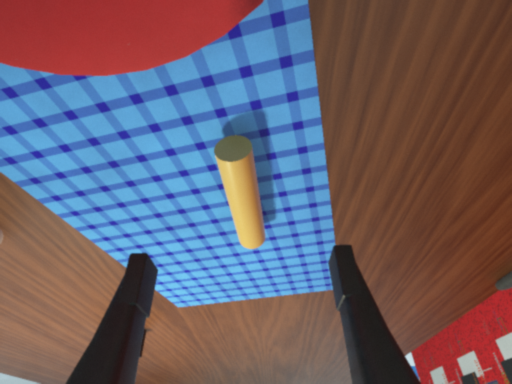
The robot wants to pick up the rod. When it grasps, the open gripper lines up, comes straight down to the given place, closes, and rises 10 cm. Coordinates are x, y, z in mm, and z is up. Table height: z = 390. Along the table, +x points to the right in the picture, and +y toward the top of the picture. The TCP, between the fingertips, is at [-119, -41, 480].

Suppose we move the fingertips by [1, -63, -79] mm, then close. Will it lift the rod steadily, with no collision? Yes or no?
Yes

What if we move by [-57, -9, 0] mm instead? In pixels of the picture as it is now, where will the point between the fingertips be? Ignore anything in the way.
[111, 269]

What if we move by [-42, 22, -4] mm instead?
[125, 223]

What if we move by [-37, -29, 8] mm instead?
[166, 302]

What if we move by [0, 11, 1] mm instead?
[240, 247]
